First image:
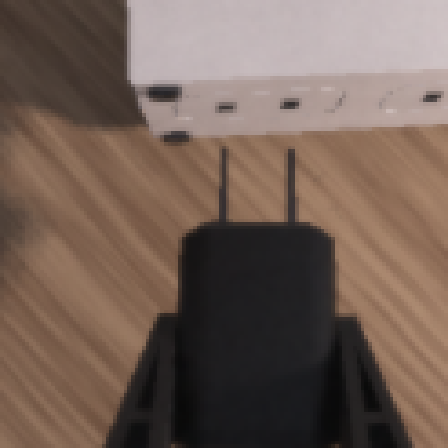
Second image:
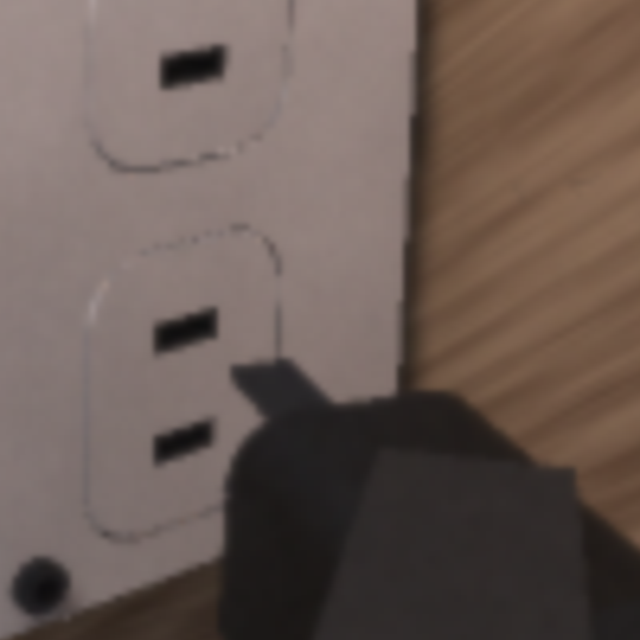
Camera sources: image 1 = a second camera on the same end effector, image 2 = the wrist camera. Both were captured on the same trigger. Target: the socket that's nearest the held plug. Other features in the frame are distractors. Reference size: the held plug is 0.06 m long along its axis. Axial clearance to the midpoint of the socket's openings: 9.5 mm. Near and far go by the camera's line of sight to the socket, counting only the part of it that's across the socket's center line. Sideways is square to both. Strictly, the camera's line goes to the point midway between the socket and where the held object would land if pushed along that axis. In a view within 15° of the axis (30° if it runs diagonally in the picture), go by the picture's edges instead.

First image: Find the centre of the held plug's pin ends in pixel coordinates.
x=257, y=155
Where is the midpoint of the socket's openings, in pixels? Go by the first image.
x=258, y=106
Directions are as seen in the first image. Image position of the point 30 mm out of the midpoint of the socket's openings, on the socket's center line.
x=266, y=260
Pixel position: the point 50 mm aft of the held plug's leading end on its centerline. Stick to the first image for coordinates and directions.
x=256, y=407
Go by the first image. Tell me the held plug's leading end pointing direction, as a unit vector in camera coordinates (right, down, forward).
[0.01, -0.83, 0.56]
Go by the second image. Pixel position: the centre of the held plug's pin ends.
x=254, y=422
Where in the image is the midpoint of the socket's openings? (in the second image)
x=185, y=386
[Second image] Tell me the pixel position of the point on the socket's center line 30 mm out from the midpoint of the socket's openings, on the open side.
x=408, y=490
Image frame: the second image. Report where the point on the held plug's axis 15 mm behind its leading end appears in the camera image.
x=319, y=496
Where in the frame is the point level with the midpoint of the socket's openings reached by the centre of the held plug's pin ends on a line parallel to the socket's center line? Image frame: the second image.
x=189, y=390
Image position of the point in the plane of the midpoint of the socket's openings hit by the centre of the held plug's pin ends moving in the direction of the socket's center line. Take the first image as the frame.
x=254, y=106
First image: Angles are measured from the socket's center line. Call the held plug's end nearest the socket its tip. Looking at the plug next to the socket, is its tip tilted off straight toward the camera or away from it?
Its tip is tilted off away from the camera.
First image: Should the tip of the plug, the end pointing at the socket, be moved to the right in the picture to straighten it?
No
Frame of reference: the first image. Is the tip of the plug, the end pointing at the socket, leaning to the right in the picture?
Yes
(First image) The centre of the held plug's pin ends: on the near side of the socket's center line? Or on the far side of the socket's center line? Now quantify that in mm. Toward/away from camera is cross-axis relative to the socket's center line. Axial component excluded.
Far side, 0.5 mm
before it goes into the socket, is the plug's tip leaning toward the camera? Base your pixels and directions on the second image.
no
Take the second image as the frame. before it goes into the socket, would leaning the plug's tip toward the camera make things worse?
no
